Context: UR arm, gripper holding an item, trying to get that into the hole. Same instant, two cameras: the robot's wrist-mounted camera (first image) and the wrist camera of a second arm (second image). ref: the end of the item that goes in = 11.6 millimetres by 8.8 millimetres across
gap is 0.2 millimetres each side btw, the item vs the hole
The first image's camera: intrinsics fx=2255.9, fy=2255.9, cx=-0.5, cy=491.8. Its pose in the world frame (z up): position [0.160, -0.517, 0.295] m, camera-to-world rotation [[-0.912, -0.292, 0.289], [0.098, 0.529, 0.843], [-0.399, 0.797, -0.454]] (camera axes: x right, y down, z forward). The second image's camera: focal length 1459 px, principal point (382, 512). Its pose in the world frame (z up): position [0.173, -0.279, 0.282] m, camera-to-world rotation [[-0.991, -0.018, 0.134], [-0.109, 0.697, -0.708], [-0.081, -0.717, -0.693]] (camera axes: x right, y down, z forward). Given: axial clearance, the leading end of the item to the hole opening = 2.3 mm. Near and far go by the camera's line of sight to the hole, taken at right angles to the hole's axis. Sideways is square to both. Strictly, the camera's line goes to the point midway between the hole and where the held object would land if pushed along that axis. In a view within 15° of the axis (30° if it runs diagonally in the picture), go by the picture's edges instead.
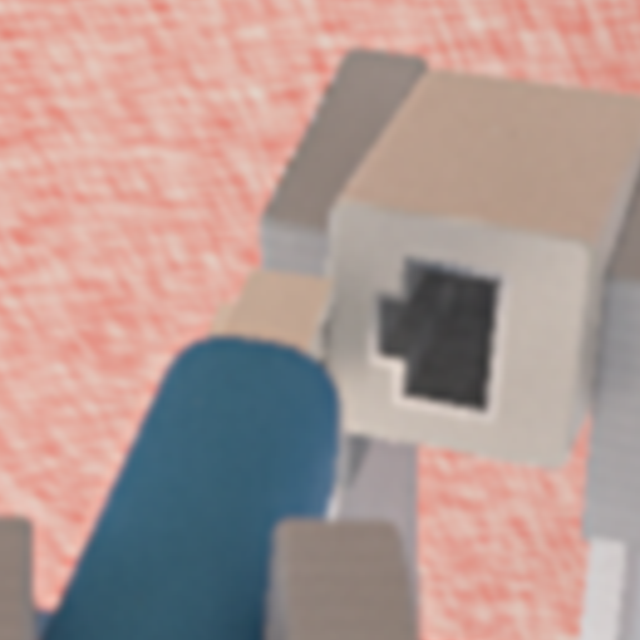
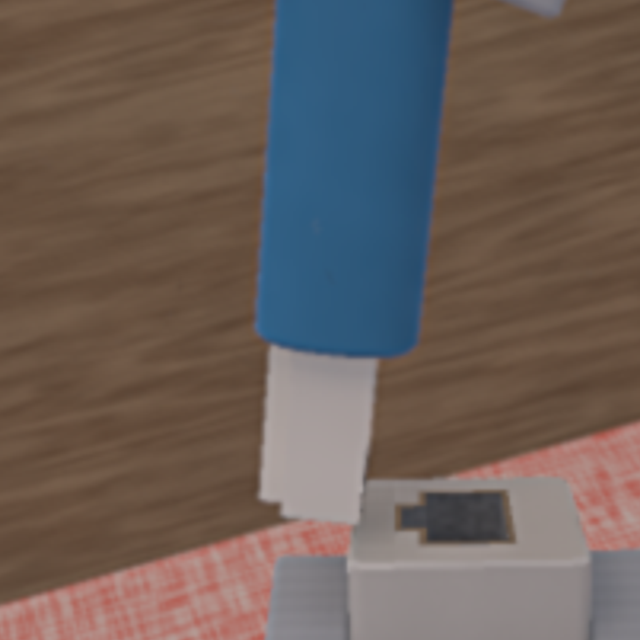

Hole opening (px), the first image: (449, 339)
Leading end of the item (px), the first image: (287, 336)
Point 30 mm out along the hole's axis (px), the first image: (338, 548)
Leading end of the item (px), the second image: (325, 498)
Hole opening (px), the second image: (465, 516)
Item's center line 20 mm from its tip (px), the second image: (344, 273)
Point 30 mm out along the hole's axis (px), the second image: (462, 172)
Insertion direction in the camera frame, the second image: [0.03, 0.93, 0.36]
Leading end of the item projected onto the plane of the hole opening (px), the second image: (326, 523)
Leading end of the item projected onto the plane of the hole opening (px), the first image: (296, 322)

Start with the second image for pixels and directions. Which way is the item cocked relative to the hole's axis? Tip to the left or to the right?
Left

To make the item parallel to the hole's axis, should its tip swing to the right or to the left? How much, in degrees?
7° right

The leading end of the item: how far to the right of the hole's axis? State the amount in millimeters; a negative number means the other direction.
-12.4

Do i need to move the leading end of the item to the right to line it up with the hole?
Yes

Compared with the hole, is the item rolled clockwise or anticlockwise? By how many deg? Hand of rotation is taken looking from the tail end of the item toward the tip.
1° clockwise

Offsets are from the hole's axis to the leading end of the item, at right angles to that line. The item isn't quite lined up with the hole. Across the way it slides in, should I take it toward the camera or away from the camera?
away

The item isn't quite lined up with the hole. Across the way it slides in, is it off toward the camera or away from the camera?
toward

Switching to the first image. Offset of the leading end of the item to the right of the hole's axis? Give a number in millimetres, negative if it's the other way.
-11.0

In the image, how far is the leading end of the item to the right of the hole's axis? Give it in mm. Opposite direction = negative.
-11.0

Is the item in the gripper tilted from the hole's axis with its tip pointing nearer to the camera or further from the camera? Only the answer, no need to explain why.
Further

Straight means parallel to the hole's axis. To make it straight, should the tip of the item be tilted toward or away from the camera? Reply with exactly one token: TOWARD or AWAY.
TOWARD
